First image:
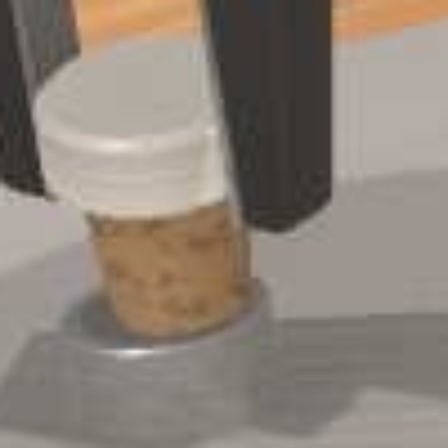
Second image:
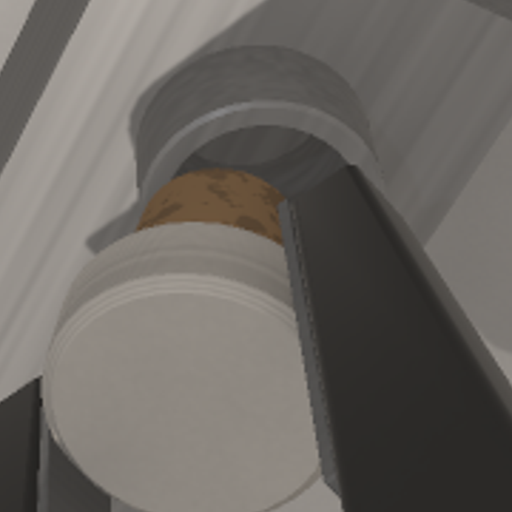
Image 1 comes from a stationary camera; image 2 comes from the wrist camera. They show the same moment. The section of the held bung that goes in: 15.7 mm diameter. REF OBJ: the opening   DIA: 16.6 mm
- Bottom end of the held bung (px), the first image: (182, 295)
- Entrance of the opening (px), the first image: (164, 306)
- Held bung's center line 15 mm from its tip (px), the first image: (161, 164)
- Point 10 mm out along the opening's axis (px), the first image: (148, 213)
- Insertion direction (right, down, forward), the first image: [0.08, 0.94, 0.33]
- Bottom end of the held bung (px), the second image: (220, 241)
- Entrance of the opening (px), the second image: (262, 213)
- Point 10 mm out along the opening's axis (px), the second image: (272, 278)
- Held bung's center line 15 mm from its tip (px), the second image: (202, 342)
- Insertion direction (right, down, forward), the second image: [0.01, -0.52, 0.86]
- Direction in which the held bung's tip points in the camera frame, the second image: [0.16, -0.50, 0.85]
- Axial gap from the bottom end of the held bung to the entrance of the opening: 2.2 mm
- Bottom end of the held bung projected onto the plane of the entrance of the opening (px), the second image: (219, 227)
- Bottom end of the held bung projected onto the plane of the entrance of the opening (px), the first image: (185, 315)

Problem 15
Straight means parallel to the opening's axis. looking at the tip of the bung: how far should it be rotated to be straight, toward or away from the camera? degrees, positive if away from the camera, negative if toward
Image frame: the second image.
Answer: -2.2°

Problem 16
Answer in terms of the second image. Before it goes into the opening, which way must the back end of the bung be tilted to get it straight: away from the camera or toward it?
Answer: The back end must be tilted 2.2° away from the camera.

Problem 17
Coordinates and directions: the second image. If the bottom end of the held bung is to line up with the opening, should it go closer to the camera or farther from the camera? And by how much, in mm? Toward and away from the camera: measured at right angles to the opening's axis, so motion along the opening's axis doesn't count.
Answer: 0.8 mm closer

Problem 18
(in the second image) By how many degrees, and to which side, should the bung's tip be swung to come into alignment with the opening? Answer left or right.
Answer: 8.3 degrees, left

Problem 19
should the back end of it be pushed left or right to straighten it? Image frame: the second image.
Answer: right
